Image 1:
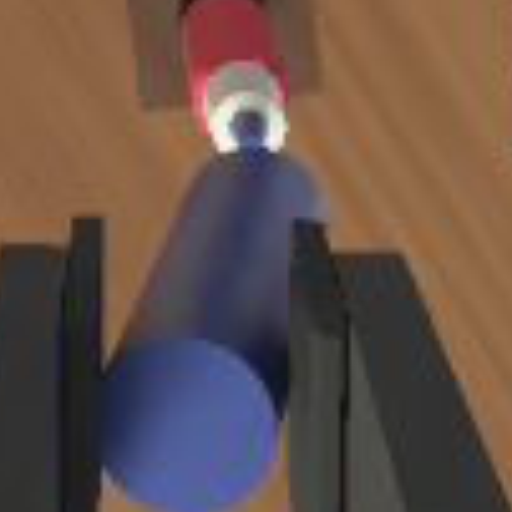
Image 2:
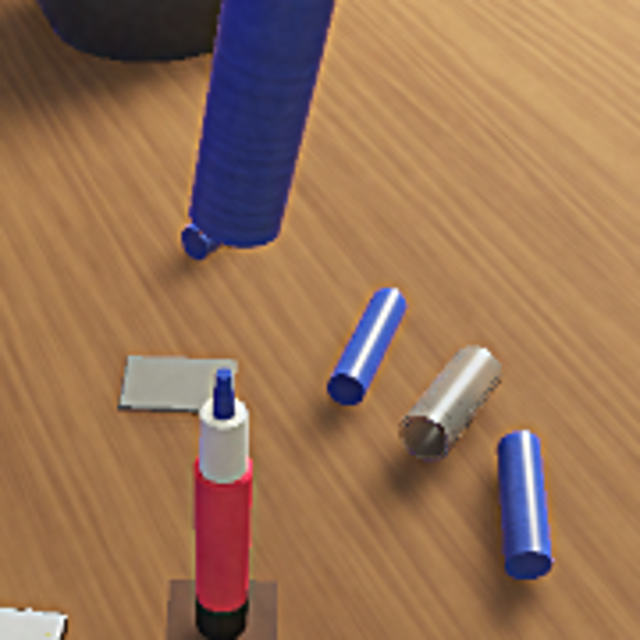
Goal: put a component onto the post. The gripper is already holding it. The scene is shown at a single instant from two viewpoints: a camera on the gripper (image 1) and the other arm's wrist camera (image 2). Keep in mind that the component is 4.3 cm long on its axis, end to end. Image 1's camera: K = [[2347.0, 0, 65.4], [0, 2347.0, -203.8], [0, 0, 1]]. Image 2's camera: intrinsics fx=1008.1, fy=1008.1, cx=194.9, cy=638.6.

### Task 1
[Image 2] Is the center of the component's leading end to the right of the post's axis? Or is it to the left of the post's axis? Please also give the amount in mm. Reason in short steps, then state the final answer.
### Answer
Leading end at (234, 221), post at (223, 373)
Gap along the axis ≈ 24.5 mm
Pushed straight on, it lands at (232, 378)
Its miss has a component of 8.2 px to the right
Scale that way ≈ 6.99 px/mm
Offset = 8.2 / 6.99 = 1.2 mm
Answer: 1.2 mm right
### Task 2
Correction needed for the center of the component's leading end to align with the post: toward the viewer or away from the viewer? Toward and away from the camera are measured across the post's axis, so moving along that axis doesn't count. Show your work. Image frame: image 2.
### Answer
Image 2: leading end at (234, 221), post at (223, 373)
Image 1: leading end at (255, 216), post at (253, 148)
Let g be the gap along the axis, d the offset away from image 2's camera, and s the offset to the right in image 2
s ≈ 1.2 mm
In image 2 it looks 18.0 mm out along the axis: 0.77 g + 0.64 d = 18.0
In image 1 it looks 5.2 mm out along the axis: 0.26 g + 0.96 d - 0.1 s = 5.2
Solving: g = 24.2 mm, d = -1.0 mm
Answer: Away
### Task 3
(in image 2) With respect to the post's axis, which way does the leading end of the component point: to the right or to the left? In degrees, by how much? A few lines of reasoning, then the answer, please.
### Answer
Leading end at (234, 221)
20 mm back along its center line: (268, 52)
If it were straight, that would be at (237, 49)
The difference has a component of 30.9 px to the right
At about 9.39 px/mm, that's 30.9 / 9.39 = 3.3 mm
Its back end leans asin(3.3 / 20) = 9° that way, so its leading end points to the left
Answer: 9 degrees left
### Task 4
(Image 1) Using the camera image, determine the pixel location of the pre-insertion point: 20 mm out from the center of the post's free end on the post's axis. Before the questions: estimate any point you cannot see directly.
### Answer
(268, 212)
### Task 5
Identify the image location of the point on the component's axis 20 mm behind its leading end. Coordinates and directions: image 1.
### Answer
(226, 300)
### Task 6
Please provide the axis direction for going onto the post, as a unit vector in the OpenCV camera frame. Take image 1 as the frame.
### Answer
[0.02, -0.11, 0.99]
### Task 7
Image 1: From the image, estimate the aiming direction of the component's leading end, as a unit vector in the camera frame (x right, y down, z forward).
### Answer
[0.18, -0.12, 0.98]
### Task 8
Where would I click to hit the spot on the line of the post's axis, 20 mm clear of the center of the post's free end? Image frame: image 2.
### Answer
(225, 248)
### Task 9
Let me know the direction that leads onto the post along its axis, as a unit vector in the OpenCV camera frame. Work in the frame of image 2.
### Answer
[0.02, 0.58, 0.82]
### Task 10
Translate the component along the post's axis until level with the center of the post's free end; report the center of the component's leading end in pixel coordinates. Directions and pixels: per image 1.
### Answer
(238, 137)
